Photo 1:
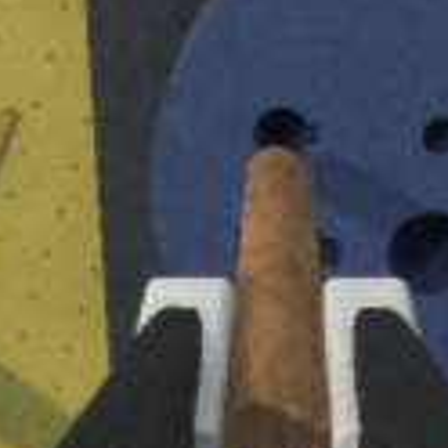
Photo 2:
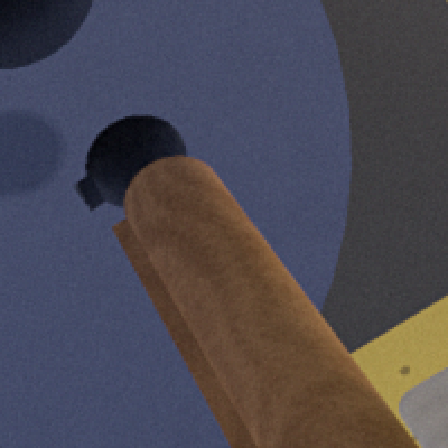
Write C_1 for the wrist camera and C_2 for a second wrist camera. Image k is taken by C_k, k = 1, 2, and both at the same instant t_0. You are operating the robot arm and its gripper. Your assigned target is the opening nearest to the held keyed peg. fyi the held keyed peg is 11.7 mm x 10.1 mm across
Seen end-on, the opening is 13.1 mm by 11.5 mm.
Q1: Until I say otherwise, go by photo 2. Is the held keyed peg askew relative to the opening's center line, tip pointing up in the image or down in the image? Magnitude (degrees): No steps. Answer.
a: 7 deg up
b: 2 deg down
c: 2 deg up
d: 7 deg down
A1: c
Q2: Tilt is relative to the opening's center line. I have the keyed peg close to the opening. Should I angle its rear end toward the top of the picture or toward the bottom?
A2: Top
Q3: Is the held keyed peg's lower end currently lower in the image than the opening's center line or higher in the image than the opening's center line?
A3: higher
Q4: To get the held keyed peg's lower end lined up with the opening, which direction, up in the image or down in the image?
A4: down
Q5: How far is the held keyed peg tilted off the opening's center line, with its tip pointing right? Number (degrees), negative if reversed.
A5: -2
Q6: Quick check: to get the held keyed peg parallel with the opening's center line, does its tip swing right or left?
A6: right
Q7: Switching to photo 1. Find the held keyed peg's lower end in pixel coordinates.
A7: (275, 172)
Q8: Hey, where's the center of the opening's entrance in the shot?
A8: (281, 134)
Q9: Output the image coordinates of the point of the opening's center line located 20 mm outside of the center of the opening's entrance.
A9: (281, 174)
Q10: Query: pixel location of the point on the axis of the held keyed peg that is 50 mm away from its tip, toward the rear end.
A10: (272, 299)
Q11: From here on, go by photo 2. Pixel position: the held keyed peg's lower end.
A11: (172, 200)
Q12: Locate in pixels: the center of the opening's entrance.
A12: (136, 162)
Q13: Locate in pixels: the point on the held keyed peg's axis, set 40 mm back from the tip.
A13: (319, 424)
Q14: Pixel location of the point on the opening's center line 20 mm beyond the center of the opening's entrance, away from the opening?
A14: (182, 237)
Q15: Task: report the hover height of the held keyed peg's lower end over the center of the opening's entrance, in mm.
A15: 15.4 mm
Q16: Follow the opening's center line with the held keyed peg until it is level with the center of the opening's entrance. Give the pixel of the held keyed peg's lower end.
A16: (137, 145)
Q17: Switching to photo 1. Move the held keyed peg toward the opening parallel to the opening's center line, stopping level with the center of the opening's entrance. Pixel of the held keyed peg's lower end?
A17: (275, 142)
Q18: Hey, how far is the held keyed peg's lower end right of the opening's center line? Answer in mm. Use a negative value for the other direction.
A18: -1.2
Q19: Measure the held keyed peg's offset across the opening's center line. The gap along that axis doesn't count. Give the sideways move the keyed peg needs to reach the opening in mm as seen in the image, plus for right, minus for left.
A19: +1.2 mm
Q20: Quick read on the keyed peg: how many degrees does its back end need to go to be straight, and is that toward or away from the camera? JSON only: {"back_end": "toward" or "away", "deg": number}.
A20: {"back_end": "away", "deg": 3}
